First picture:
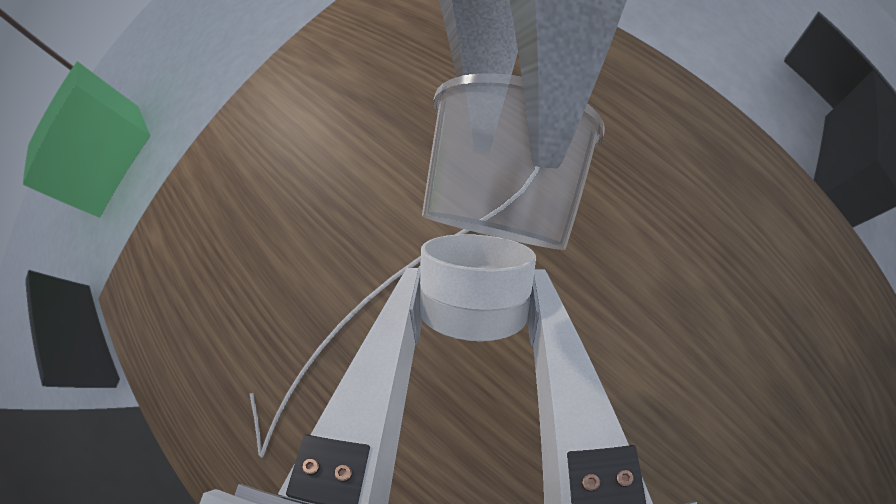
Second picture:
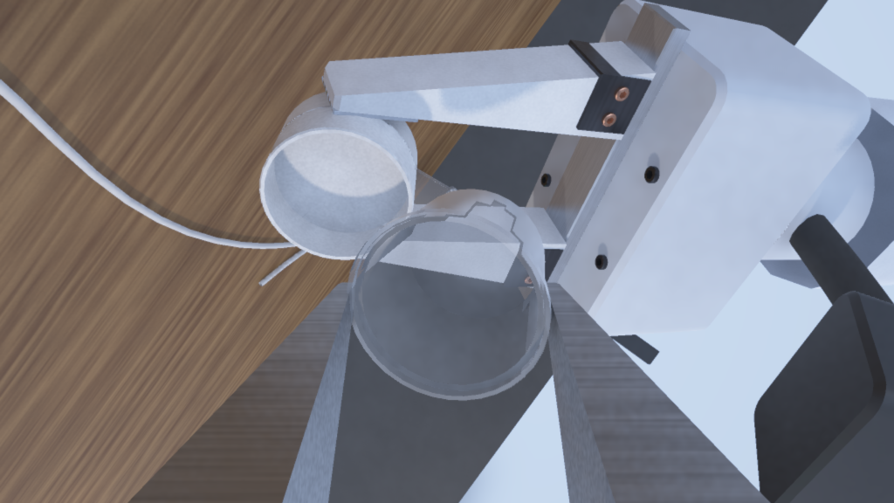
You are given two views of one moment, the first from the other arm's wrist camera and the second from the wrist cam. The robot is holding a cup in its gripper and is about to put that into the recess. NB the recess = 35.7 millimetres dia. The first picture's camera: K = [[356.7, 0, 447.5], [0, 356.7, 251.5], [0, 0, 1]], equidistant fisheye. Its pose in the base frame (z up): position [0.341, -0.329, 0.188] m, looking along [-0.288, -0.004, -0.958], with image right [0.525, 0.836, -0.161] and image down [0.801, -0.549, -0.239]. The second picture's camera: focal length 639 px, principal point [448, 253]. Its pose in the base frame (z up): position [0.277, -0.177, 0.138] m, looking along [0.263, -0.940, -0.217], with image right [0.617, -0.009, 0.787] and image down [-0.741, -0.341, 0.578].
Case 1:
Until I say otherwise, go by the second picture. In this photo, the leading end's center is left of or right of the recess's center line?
right
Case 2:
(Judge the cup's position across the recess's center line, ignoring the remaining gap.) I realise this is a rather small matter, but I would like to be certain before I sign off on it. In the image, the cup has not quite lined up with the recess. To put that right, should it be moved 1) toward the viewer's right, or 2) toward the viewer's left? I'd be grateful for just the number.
2
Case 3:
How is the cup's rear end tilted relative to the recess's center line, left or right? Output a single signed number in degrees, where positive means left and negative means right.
15
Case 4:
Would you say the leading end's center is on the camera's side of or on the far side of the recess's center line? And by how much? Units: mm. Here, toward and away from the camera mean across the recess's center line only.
far side, 2.8 mm
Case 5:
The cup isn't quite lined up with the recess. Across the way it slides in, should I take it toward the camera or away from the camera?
toward
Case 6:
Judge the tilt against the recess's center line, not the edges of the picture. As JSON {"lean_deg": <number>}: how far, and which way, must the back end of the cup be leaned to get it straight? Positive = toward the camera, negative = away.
{"lean_deg": -12}
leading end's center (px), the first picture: [493, 233]
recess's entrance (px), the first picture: [478, 249]
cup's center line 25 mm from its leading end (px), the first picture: [516, 130]
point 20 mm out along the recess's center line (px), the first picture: [483, 189]
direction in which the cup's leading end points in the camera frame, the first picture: [-0.23, 0.97, 0.03]
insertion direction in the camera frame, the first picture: [-0.05, 0.95, 0.31]
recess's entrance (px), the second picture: [336, 198]
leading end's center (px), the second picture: [473, 257]
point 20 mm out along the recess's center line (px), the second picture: [324, 245]
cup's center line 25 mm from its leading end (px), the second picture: [449, 303]
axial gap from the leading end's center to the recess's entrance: 14.8 mm
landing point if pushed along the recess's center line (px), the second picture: [472, 222]
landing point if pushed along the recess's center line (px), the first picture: [488, 292]
